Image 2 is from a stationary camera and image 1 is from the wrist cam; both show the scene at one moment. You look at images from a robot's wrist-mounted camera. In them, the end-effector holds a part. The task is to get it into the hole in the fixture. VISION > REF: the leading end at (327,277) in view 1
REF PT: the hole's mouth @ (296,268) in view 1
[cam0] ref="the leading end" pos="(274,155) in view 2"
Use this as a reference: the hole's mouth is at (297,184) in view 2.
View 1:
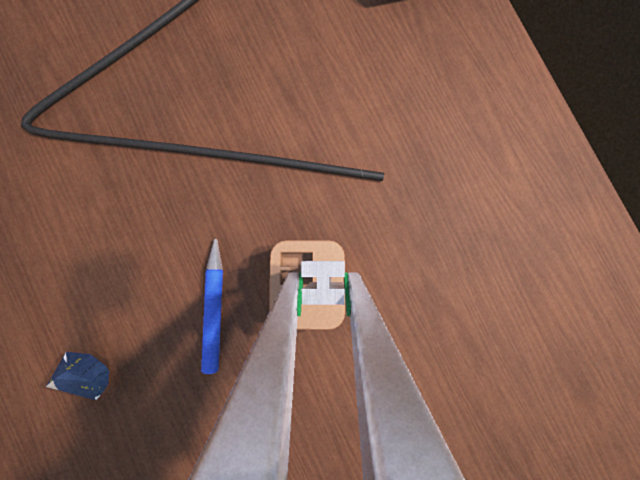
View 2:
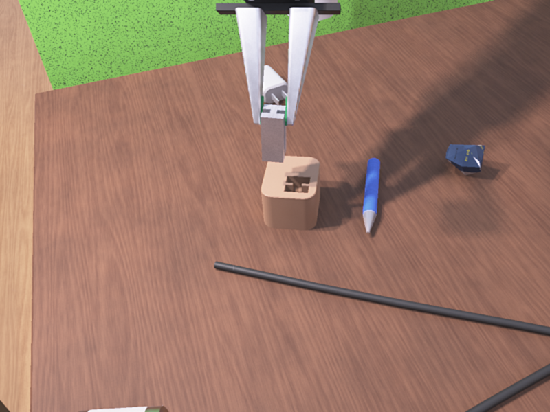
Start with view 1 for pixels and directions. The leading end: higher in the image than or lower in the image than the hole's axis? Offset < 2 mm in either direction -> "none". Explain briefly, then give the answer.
Leading end at (327,277), hole at (296,268)
Gap along the axis ≈ 26.2 mm
Pushed straight in, it lands at (326,275)
Its miss has a component of 6.9 px down in the image
Scale that way ≈ 1.63 px/mm
Offset = 6.9 / 1.63 = 4.2 mm
Final answer: Lower
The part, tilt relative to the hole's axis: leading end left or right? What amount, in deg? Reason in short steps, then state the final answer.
Leading end at (327,277)
30 mm back along its center line: (324,280)
If it were straight, that would be at (327,280)
The difference has a component of 2.9 px left
At about 2.26 px/mm, that's 2.9 / 2.26 = 1.3 mm
Its back end leans asin(1.3 / 30) = 2° that way, so its leading end points right
Final answer: Right, 2 degrees
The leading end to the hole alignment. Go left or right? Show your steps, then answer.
Leading end at (327,277), hole at (296,268)
Gap along the axis ≈ 26.2 mm
Pushed straight in, it lands at (326,275)
Its miss has a component of 30.5 px right
Scale that way ≈ 1.62 px/mm
Offset = 30.5 / 1.62 = 18.8 mm
Final answer: Left
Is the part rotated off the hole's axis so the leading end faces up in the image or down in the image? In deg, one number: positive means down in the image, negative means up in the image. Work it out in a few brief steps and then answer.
Leading end at (327,277)
30 mm back along its center line: (324,280)
If it were straight, that would be at (327,280)
The difference has a component of 0.6 px down in the image
At about 2.27 px/mm, that's 0.6 / 2.27 = 0.3 mm
Its back end leans asin(0.3 / 30) = 1° that way, so its leading end points up in the image
Final answer: -1
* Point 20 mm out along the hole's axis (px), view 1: (293,269)
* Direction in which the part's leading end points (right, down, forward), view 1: [0.07, 0.05, 1.00]
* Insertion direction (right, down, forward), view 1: [0.03, 0.06, 1.00]
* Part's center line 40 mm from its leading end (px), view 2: (273,114)
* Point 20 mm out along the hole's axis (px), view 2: (296,165)
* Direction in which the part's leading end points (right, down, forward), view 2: [0.01, 0.72, 0.69]
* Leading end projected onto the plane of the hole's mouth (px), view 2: (276,179)
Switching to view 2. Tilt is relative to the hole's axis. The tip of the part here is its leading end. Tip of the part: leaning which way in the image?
Left
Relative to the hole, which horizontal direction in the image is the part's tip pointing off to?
Left
